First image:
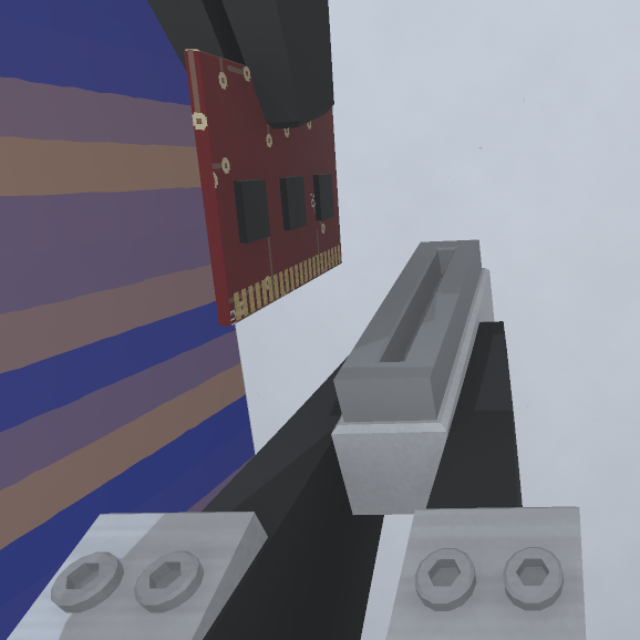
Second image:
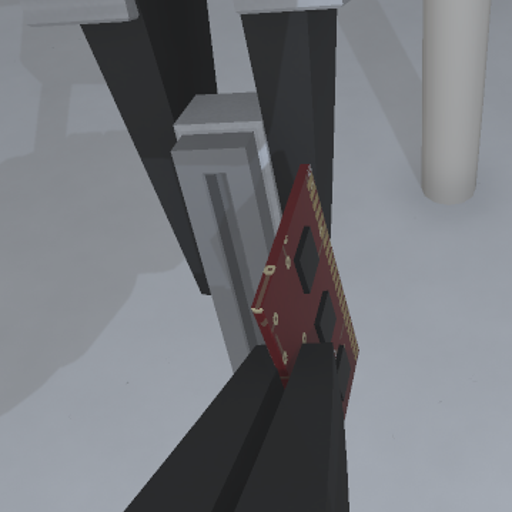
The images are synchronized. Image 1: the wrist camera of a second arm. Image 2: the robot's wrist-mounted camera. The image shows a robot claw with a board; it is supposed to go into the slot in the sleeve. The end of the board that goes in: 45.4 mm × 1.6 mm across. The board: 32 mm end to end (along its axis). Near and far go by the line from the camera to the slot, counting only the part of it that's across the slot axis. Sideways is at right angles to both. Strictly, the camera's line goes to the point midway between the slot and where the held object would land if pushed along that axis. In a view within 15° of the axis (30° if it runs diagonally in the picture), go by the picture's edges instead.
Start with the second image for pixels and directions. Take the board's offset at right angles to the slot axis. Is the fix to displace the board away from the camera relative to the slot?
Yes

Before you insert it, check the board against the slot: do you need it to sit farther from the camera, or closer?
Farther

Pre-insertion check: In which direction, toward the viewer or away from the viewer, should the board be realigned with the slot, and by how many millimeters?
Away from the viewer, 14 mm

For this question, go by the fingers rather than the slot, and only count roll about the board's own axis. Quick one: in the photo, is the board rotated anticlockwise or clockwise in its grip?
It's rotated anticlockwise in its grip.

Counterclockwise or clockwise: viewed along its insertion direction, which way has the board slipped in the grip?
It has slipped counterclockwise in the grip.

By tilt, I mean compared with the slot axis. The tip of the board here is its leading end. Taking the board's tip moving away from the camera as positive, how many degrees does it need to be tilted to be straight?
12°

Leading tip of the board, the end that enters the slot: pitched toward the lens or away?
Toward the lens

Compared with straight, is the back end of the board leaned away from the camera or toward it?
Away from the camera

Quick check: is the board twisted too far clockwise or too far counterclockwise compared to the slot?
counterclockwise

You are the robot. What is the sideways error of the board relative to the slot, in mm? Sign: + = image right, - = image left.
+15 mm
